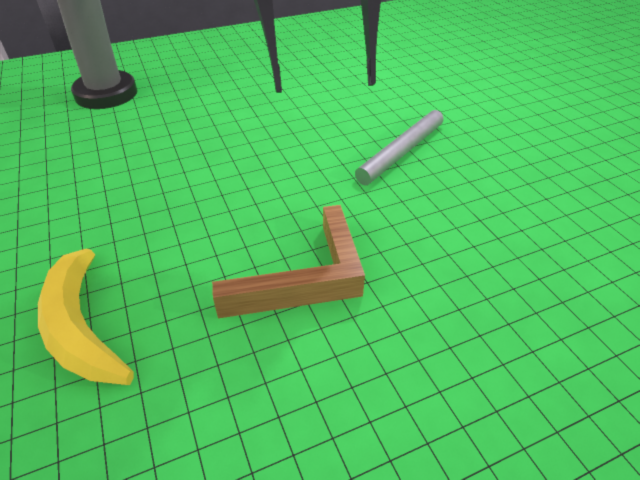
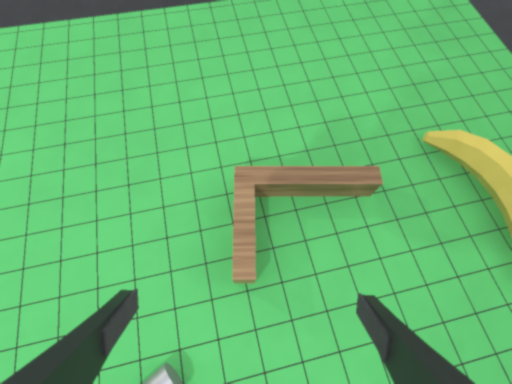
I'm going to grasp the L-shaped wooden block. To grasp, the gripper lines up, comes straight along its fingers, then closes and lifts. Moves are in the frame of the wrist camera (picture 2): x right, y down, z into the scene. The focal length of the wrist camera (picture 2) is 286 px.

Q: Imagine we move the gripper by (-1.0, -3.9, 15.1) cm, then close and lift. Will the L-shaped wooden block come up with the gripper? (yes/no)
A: yes
